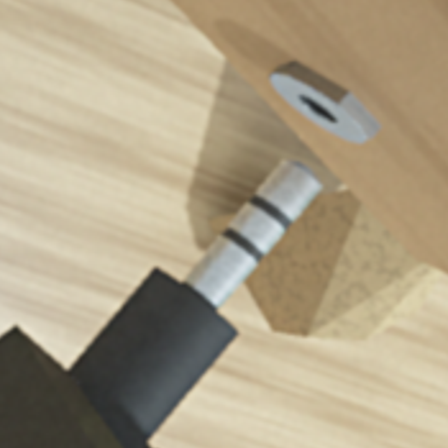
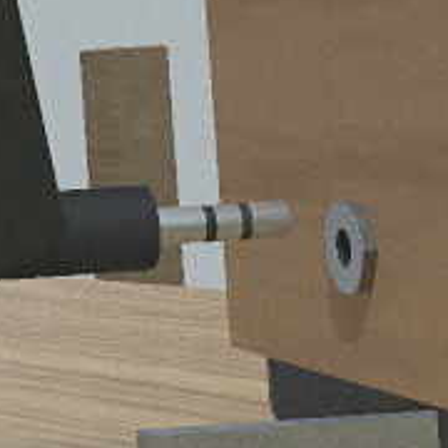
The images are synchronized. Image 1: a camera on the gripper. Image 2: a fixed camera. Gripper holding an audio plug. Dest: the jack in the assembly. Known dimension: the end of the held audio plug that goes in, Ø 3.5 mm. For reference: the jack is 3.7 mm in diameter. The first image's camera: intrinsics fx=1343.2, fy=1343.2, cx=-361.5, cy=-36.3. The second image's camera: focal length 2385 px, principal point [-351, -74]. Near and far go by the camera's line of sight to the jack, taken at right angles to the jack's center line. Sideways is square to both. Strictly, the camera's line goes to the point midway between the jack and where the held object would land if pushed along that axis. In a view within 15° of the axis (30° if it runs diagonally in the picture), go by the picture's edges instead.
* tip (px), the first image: [305, 169]
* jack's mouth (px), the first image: [317, 108]
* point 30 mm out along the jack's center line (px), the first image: [88, 379]
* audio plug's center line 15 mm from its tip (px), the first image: [188, 308]
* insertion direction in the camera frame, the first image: [0.66, -0.75, 0.03]
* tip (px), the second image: [288, 218]
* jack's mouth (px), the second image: [343, 248]
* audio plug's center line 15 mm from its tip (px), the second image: [136, 228]
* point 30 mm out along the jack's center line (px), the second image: [39, 268]
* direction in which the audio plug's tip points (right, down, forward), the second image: [0.99, -0.05, 0.11]
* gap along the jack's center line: 5.3 mm
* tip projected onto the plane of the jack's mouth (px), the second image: [342, 214]
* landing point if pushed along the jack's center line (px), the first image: [347, 120]

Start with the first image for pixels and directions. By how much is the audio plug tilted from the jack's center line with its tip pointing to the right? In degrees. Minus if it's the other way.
0.0
